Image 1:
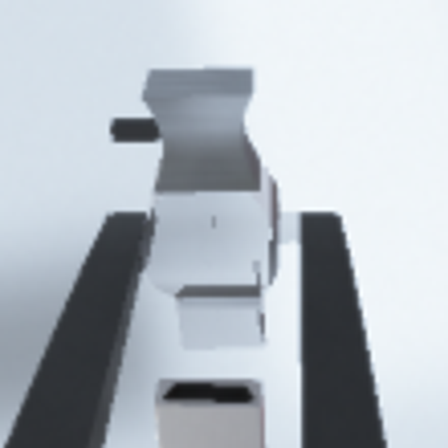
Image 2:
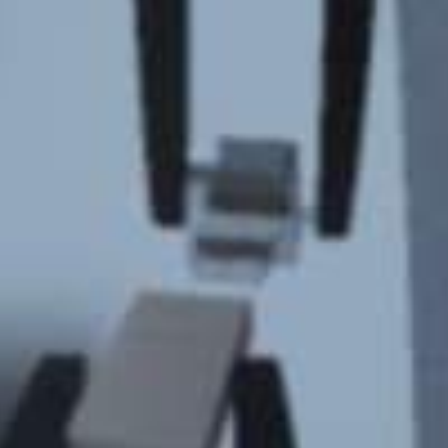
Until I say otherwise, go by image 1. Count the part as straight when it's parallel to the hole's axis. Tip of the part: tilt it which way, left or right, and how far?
2° to the left

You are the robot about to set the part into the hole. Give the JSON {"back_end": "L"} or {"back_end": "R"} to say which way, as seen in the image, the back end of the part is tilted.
{"back_end": "L"}

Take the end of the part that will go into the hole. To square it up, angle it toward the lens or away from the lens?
Toward the lens

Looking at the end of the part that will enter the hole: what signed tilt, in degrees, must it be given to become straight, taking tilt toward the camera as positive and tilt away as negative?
3°

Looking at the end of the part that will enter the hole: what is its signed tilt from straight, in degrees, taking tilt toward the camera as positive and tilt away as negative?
-3°

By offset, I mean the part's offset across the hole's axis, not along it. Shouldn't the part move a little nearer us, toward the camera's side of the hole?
No

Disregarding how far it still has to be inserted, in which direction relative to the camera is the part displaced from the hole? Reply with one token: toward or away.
toward

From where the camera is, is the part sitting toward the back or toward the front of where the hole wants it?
front

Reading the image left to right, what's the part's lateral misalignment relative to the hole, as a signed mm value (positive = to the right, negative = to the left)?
+3.5 mm

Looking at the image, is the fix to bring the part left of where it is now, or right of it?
The fix is to bring it left.

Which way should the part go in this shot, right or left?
It should go left.
